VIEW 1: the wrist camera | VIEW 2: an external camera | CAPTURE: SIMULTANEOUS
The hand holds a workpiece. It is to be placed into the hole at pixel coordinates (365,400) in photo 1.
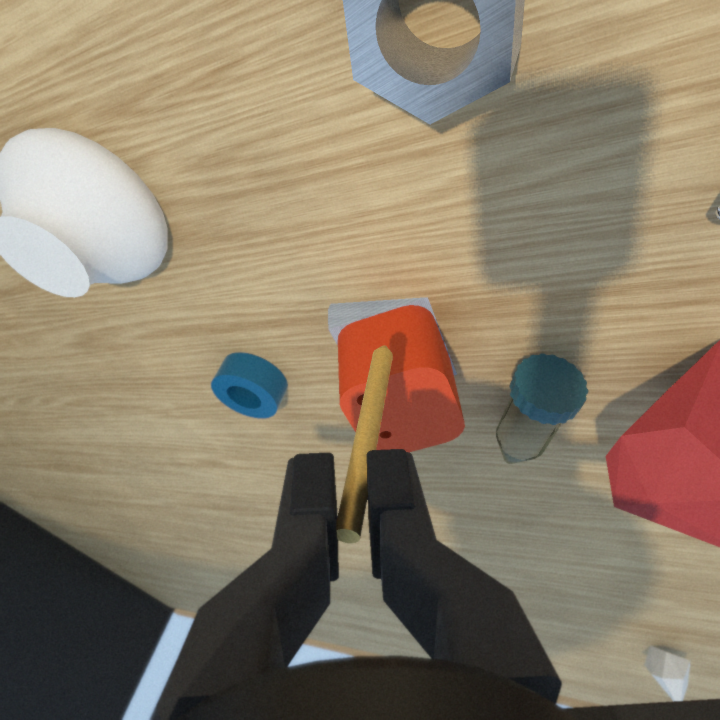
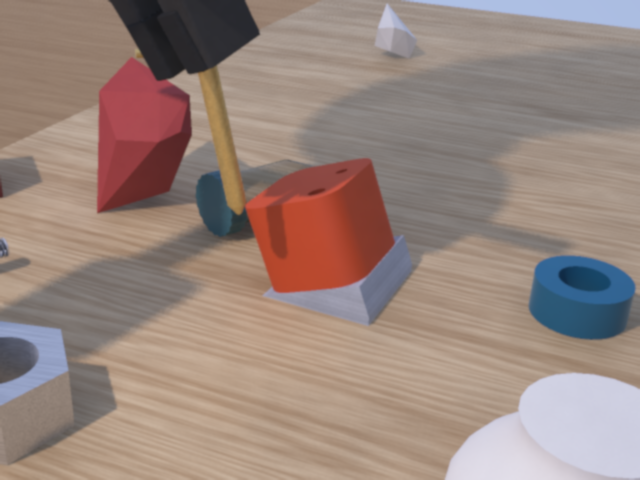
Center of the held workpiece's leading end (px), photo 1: (384, 347)
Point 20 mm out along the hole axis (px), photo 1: (369, 443)
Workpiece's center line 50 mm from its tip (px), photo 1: (359, 473)
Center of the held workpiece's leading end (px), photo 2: (239, 213)
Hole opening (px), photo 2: (316, 191)
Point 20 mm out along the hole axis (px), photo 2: (300, 139)
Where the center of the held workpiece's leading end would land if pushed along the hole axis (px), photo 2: (243, 225)
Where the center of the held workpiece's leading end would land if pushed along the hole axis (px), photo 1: (383, 338)

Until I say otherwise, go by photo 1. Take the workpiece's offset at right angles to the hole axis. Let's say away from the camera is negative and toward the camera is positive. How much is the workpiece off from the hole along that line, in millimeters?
+29.9 mm

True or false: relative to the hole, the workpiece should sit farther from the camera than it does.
True

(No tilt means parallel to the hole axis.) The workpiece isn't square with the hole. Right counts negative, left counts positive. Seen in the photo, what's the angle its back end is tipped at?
12°

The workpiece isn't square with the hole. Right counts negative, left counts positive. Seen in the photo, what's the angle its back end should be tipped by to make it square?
-12°

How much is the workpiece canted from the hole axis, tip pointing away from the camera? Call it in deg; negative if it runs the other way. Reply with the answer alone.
2

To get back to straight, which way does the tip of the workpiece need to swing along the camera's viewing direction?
Toward the camera

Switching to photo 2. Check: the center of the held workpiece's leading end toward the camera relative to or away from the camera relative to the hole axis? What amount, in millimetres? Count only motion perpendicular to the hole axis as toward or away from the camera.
Toward, 13.3 mm

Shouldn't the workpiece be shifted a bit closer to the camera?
No
